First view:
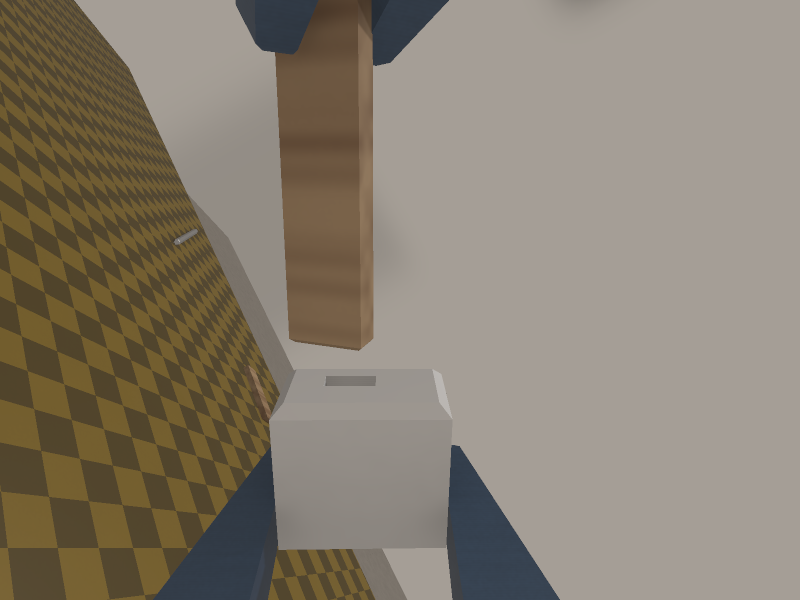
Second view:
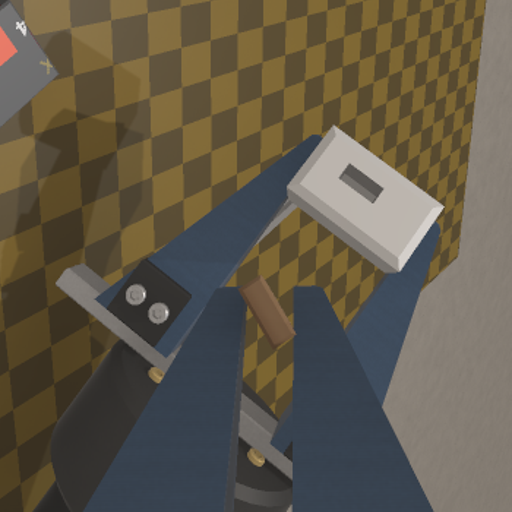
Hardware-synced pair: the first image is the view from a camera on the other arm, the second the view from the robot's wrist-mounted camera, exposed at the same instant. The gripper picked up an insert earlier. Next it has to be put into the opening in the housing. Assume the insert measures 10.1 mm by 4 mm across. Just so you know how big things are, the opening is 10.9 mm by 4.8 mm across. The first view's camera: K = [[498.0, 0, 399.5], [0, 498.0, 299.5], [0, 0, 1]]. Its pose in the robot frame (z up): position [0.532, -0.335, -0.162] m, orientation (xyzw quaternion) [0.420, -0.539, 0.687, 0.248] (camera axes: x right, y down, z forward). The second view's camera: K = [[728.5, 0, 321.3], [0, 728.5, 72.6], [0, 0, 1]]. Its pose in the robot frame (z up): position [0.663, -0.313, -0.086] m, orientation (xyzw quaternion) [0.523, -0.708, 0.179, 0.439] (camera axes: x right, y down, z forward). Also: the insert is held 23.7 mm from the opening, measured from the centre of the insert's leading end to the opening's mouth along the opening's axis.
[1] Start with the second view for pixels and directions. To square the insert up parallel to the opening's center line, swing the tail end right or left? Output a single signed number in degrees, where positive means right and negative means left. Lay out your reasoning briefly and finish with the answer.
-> Leading end at (271,309)
30 mm back along its center line: (268,310)
If it were straight, that would be at (264,316)
The difference has a component of 3.9 px right
At about 5.85 px/mm, that's 3.9 / 5.85 = 0.7 mm
Its tail end leans asin(0.7 / 30) = 1° that way, so its leading end points left
Answer: -1
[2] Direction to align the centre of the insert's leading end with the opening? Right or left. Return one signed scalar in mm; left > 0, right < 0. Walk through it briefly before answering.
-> Leading end at (271,309), opening at (361,183)
Gap along the axis ≈ 23.7 mm
Pushed straight in, it lands at (274,305)
Its miss has a component of 86.5 px left
Scale that way ≈ 4.04 px/mm
Offset = 86.5 / 4.04 = 21.4 mm
Answer: -21.4
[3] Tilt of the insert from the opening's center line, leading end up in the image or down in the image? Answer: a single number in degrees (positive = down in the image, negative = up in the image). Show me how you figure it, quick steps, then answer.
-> Leading end at (271,309)
30 mm back along its center line: (268,310)
If it were straight, that would be at (264,316)
The difference has a component of 5.8 px up in the image
At about 6.15 px/mm, that's 5.8 / 6.15 = 0.9 mm
Its tail end leans asin(0.9 / 30) = 2° that way, so its leading end points down in the image
Answer: 2
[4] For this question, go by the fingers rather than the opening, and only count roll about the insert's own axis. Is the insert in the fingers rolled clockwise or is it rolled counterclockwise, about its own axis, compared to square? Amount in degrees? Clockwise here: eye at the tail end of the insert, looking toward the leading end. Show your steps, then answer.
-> Across its leading end, its midline runs from (259,290) to (282,328)
Square in the fingers, that would run from (271,286) to (270,331)
So it's rolled about 32° counterclockwise
Answer: Counterclockwise, 32 degrees
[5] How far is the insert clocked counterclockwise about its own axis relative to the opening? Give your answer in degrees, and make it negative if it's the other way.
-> -21
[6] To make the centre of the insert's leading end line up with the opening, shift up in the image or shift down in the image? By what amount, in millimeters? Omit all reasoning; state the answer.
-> Up, 29.4 mm
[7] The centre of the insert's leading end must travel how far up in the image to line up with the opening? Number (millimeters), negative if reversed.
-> 29.4
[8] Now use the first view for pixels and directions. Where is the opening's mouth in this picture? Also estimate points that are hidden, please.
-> (350,380)
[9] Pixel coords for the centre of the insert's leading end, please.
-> (331,342)
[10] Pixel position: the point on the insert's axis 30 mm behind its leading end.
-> (325,94)
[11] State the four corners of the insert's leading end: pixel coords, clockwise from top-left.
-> (295,341), (306,335), (367,343), (358,350)
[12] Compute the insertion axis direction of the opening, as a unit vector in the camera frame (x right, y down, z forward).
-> [-0.01, 0.95, 0.30]
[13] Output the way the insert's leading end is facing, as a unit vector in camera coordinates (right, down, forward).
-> [-0.01, 0.97, 0.26]
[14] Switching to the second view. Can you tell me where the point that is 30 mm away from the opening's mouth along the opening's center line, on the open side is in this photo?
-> (372,165)
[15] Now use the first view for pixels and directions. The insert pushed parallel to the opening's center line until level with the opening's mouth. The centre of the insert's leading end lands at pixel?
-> (336,495)
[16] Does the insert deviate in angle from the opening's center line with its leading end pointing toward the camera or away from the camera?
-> Toward
